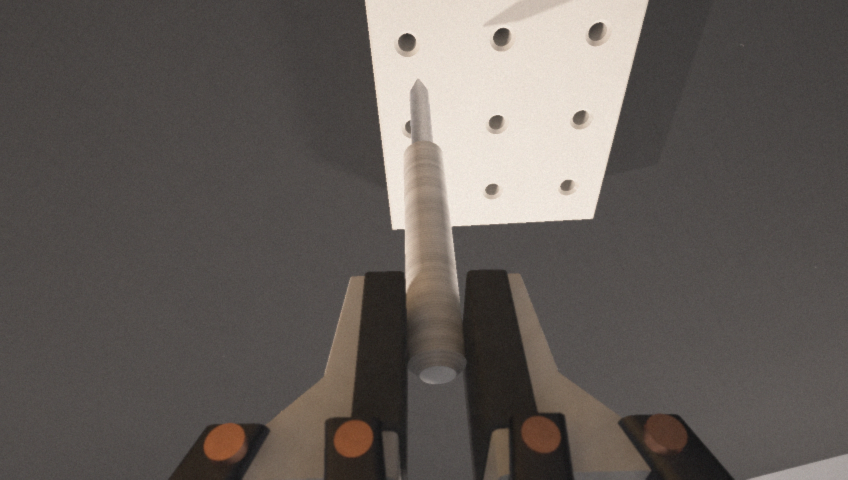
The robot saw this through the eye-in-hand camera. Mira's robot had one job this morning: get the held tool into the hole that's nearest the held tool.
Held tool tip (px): (418, 79)
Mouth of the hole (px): (407, 44)
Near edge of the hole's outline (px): (406, 34)
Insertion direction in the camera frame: [-0.03, -0.68, 0.73]
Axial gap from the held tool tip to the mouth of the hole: 18 mm
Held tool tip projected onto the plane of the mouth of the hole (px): (416, 55)
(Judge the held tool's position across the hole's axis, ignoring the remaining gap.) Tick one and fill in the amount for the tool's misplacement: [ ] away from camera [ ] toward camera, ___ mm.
Away from camera, 4 mm
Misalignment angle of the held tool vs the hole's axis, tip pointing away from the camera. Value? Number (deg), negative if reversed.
-3
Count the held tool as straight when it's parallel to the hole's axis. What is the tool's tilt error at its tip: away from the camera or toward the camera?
The tip is off by 3° toward the camera.
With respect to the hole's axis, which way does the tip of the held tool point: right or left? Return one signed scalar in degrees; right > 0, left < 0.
0
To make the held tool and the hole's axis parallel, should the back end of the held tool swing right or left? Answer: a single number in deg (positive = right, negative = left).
0
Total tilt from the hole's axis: 3°
